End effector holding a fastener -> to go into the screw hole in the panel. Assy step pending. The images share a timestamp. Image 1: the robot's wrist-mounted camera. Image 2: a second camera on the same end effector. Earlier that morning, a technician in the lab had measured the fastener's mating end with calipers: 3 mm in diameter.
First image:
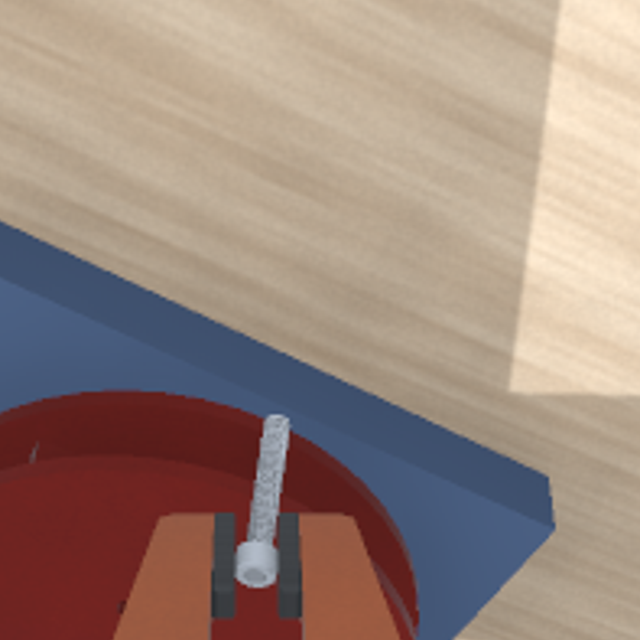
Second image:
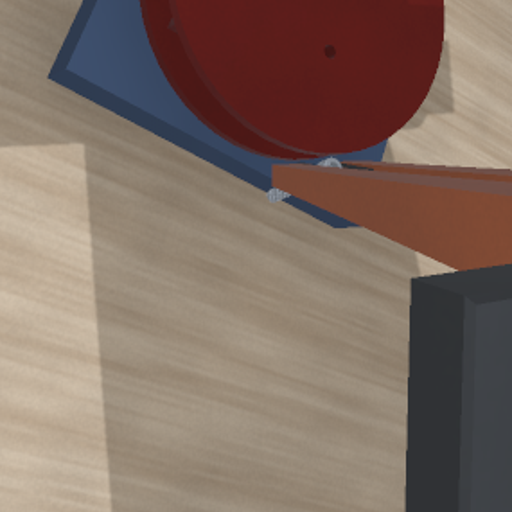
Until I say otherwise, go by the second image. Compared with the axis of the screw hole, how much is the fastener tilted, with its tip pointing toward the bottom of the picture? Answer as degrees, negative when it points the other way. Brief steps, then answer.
Tip at (272, 196)
10 mm back along its center line: (299, 183)
If it were straight, that would be at (298, 193)
The difference has a component of 8.7 px toward the top of the picture
At about 4.83 px/mm, that's 8.7 / 4.83 = 1.8 mm
Its back end leans asin(1.8 / 10) = 10° that way, so its tip points toward the bottom of the picture
Answer: 10
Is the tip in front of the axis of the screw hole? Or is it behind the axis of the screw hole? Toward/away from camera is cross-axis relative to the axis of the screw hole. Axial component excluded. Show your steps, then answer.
The second image: tip at (272, 196), screw hole at (329, 51)
The first image: tip at (277, 422), screw hole at (128, 609)
Let g be the gap along the axis, d the offset away from the second image's camera, and s the offset downward in the second image
s ≈ 28.8 mm
In the second image it looks -21.3 mm out along the axis: 0.63 g + 0.77 d - 0.08 s = -21.3
In the first image it looks 13.2 mm across the axis (right is positive): -0.94 d - 0.35 s = 13.2
Solving: g = 0.1 mm, d = -24.8 mm
Answer: in front
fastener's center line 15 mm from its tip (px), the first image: (262, 527)
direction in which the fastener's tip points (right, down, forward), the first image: [0.12, -0.82, 0.56]
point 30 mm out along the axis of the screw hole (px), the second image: (417, 23)
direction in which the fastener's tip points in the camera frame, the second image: [-0.62, 0.32, 0.72]
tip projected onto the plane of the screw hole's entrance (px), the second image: (270, 196)
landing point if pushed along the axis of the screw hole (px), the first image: (277, 420)
